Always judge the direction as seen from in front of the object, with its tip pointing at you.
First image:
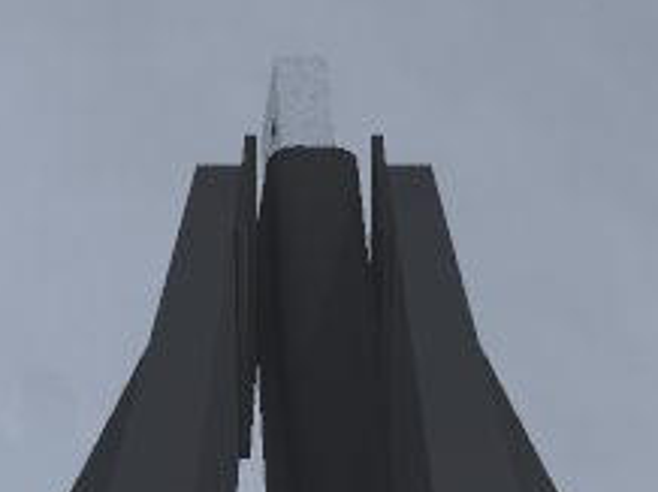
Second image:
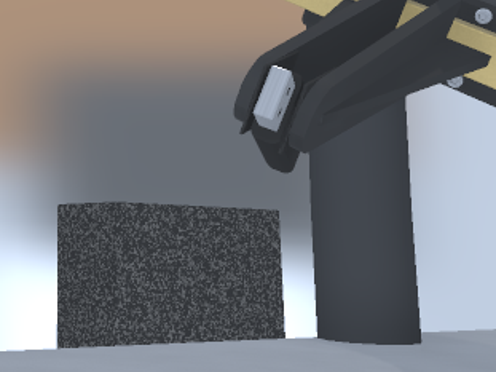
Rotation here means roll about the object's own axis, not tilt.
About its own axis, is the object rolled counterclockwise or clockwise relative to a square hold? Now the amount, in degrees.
counterclockwise, 7°
